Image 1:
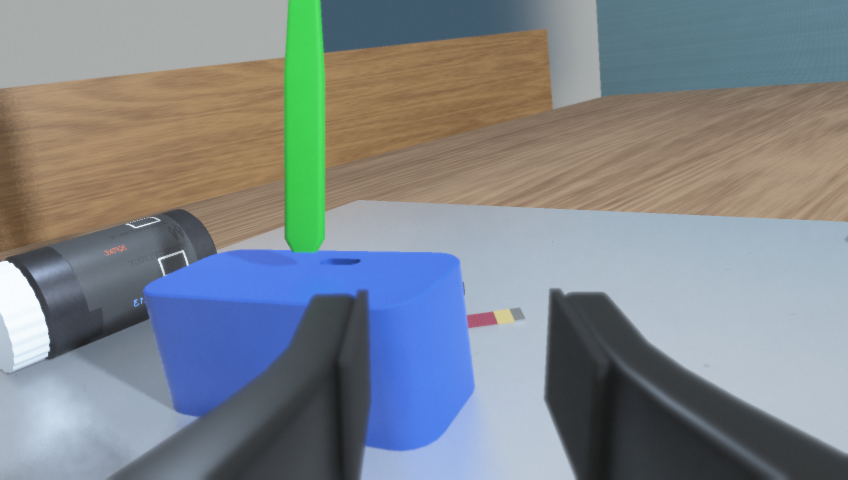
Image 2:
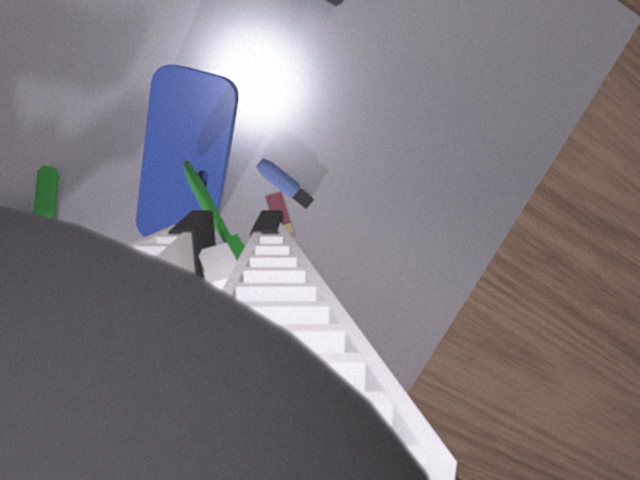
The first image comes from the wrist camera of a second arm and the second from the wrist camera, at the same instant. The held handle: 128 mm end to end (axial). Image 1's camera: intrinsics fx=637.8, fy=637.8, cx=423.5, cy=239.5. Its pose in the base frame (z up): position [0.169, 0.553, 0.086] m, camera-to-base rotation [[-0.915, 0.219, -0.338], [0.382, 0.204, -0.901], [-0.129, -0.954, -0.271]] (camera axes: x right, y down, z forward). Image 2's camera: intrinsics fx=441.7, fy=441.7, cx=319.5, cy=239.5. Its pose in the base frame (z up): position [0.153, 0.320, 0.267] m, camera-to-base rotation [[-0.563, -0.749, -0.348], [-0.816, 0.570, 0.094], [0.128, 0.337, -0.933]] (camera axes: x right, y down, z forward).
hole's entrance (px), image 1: [340, 261]
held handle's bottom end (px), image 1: [304, 252]
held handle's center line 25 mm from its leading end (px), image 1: [304, 164]
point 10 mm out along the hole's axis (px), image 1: [334, 229]
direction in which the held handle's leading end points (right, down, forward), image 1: [0.00, 1.00, 0.02]
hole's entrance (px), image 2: [201, 182]
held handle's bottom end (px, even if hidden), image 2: [187, 170]
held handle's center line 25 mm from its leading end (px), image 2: [195, 183]
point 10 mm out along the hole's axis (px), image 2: [199, 187]
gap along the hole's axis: 5.2 mm
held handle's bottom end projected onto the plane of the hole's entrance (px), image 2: [189, 168]
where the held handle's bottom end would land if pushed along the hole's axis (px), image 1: [308, 269]

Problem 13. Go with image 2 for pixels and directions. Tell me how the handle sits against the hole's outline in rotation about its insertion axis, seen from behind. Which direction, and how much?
Counterclockwise, 22 degrees

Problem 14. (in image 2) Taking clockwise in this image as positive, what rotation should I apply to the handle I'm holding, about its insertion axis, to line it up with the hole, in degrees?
+22°

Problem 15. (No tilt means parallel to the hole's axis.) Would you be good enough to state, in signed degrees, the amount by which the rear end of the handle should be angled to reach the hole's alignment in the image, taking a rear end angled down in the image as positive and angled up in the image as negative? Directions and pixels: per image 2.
-4°

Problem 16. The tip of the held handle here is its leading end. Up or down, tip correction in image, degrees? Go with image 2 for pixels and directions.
Down 4°

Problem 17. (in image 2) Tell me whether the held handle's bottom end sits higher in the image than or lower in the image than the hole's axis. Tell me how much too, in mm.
7.9 mm higher

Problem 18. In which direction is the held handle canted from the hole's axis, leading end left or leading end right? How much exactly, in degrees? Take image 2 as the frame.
16 deg left

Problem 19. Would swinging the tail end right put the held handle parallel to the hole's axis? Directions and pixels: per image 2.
no
